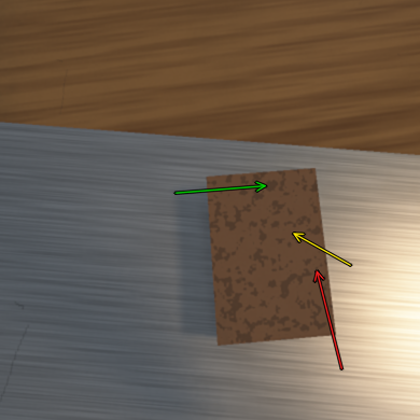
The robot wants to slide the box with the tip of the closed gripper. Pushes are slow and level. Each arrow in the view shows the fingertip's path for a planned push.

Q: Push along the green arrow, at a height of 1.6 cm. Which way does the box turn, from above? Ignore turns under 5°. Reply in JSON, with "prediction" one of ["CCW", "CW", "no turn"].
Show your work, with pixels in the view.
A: The push goes from (175, 193) to (265, 185).
In the view, it goes mostly right.
The center of mass is at (266, 256).
The push's line passes above the center of mass.
Pushing right, above the center of mass, turns it clockwise.
Answer: {"prediction": "CW"}
